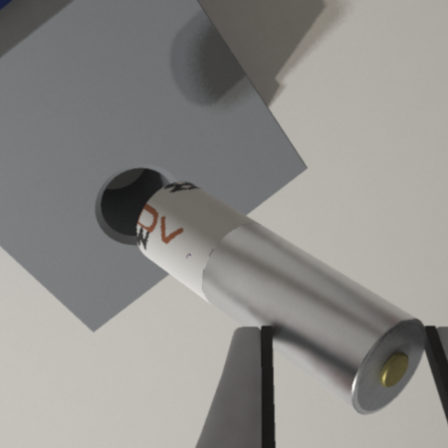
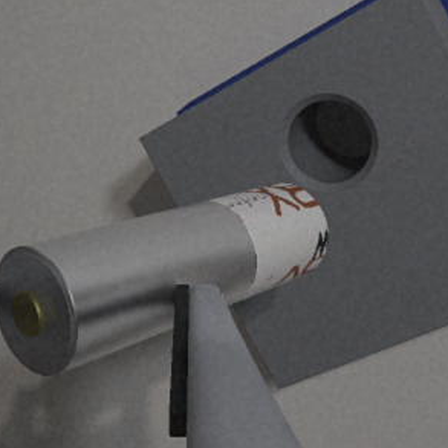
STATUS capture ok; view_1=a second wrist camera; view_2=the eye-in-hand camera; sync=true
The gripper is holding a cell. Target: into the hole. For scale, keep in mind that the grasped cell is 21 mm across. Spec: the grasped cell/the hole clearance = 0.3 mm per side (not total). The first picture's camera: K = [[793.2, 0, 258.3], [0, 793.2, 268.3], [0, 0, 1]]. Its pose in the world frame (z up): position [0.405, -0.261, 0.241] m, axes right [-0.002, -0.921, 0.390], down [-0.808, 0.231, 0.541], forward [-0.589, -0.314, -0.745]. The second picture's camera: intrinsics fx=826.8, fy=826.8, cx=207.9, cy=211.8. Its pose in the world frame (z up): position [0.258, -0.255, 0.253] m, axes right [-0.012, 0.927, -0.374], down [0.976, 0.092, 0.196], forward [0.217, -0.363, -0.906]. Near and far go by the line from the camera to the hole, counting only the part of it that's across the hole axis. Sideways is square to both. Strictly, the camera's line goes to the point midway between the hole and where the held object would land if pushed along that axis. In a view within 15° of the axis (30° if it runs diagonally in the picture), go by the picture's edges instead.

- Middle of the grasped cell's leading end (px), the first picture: (171, 221)
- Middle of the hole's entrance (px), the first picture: (139, 205)
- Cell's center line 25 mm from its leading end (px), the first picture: (238, 265)
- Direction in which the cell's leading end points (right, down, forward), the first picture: [-0.66, -0.43, 0.62]
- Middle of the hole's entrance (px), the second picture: (327, 143)
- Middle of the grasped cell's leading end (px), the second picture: (288, 229)
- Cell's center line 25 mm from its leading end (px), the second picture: (215, 253)
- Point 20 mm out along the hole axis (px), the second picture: (309, 160)
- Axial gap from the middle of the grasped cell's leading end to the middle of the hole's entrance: 35.0 mm
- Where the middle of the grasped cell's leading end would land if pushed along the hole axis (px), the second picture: (322, 191)
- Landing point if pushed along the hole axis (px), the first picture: (138, 165)
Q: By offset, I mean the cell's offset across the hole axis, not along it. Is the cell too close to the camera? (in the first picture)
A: Yes.
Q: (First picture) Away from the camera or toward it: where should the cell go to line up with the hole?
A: Away from it
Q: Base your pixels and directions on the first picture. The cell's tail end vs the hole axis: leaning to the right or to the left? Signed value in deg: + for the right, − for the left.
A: 18
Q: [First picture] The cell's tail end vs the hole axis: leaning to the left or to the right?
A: Right
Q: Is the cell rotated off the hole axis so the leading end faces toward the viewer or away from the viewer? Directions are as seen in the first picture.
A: Toward
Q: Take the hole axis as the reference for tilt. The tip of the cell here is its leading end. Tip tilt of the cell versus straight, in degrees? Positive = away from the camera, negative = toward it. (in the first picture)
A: -10°
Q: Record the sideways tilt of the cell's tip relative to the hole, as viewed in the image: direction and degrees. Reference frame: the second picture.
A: Right, 21°
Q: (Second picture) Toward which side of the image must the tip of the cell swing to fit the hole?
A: Left
